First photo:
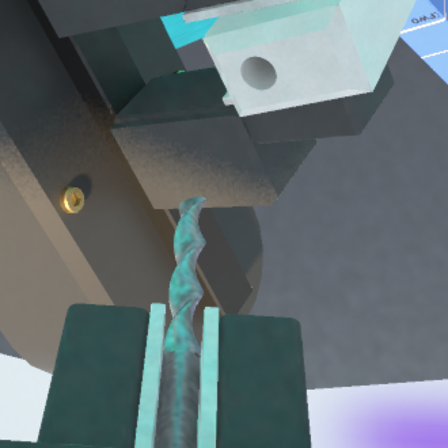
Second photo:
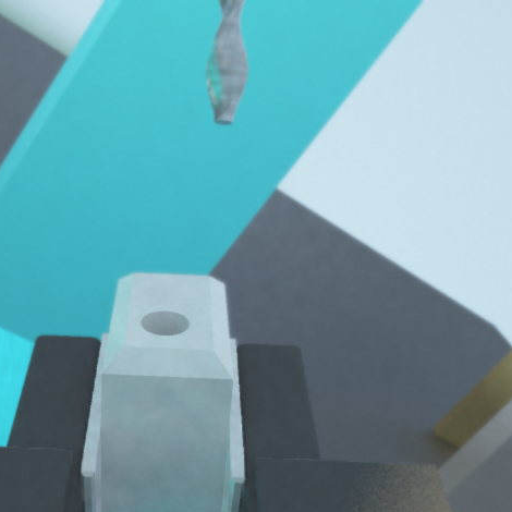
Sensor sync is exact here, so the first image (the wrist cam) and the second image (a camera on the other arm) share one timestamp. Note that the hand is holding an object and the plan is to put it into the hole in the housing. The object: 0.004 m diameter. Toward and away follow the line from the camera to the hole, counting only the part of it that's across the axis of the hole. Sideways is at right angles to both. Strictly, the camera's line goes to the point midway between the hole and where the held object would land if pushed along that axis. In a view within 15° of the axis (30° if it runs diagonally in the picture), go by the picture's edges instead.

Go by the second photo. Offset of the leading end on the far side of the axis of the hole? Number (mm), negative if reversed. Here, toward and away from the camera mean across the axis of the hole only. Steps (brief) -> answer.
The second photo: leading end at (223, 122), hole at (165, 323)
The first photo: leading end at (192, 203), hole at (258, 73)
Let g be the gap along the axis, d the offset away from the second photo's camera, and s the offset to the right in the second photo
s ≈ 4.9 mm
In the second photo it looks 19.4 mm out along the axis: 0.86 g + 0.5 d - 0.02 s = 19.4
In the first photo it looks 18.6 mm out along the axis: 0.61 g - 0.61 d + 0.51 s = 18.6
Solving: g = 24.0 mm, d = -2.4 mm
Answer: -2.4
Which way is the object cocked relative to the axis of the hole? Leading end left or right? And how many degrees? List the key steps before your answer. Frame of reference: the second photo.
Leading end at (223, 122)
10 mm back along its center line: (231, 16)
If it were straight, that would be at (230, 14)
The difference has a component of 1.8 px right
At about 10.79 px/mm, that's 1.8 / 10.79 = 0.2 mm
Its rear end leans asin(0.2 / 10) = 1° that way, so its leading end points left
Answer: 1° left
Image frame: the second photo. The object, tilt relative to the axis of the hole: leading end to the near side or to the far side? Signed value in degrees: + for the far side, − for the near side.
-22
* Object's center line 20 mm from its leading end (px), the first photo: (185, 300)
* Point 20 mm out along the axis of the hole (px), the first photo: (206, 153)
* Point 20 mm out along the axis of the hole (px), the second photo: (172, 152)
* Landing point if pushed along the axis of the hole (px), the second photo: (208, 337)
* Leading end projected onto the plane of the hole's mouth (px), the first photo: (254, 104)
